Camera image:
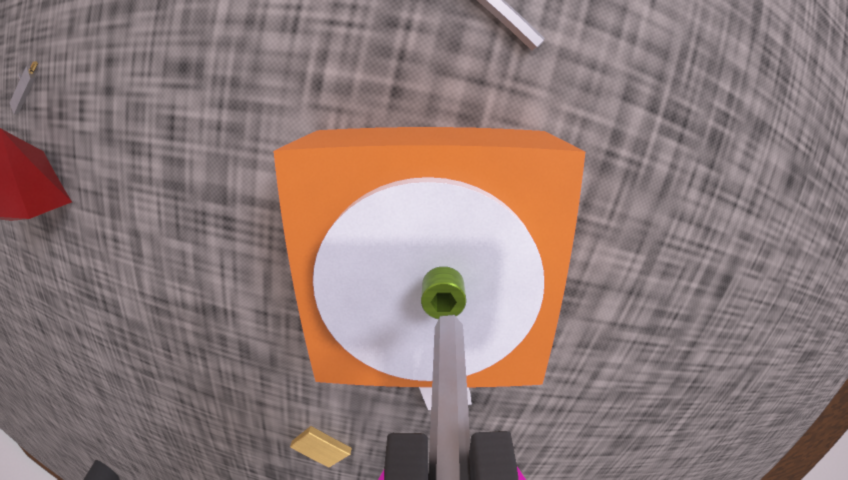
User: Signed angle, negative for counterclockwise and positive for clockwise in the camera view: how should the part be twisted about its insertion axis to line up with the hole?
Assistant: 8°

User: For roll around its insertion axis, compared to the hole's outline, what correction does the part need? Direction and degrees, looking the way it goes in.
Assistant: Clockwise 8°

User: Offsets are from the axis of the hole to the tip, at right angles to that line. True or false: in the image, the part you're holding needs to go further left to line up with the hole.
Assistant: True

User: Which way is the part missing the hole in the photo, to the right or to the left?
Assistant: It's missing it to the right.

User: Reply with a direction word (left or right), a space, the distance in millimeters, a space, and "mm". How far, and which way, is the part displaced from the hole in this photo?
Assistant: right 1 mm
